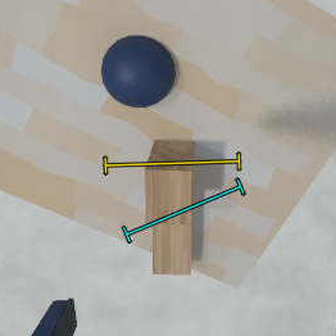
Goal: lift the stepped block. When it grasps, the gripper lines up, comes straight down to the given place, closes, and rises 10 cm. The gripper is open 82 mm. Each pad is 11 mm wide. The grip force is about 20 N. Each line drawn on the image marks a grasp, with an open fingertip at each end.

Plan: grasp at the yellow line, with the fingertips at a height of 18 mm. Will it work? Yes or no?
Yes
